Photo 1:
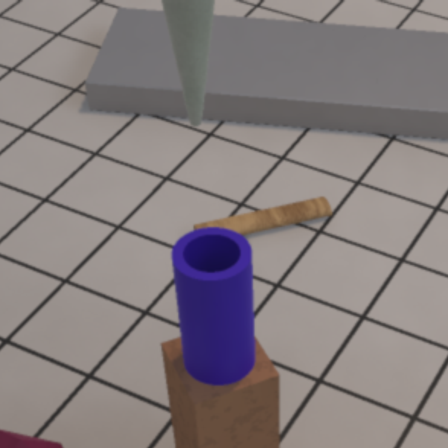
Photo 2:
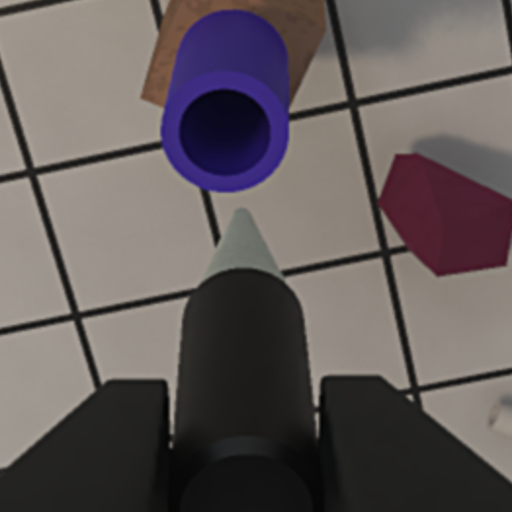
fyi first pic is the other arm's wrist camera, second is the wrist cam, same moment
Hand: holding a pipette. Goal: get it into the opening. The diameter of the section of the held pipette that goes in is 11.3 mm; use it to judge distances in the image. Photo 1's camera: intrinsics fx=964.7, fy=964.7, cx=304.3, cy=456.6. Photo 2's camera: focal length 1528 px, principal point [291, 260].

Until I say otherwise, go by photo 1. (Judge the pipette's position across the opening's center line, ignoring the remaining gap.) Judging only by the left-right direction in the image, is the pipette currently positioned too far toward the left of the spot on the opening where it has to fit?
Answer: Yes
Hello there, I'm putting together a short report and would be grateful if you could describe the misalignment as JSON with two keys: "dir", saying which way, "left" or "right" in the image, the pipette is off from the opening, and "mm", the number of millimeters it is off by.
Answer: {"dir": "left", "mm": 1.3}
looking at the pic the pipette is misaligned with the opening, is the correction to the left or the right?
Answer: to the right
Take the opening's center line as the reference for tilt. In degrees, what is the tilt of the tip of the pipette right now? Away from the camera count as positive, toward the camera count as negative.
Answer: +4°
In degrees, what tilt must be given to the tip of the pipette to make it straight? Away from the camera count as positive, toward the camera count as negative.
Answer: -4°
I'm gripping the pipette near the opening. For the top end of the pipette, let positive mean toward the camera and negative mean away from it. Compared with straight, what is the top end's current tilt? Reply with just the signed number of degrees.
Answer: 4
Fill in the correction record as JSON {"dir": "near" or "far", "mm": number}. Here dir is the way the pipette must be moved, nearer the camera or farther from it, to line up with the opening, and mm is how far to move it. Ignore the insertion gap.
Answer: {"dir": "far", "mm": 3.4}
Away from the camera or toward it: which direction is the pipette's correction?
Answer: Away from the camera.
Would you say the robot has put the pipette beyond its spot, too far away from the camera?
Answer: No
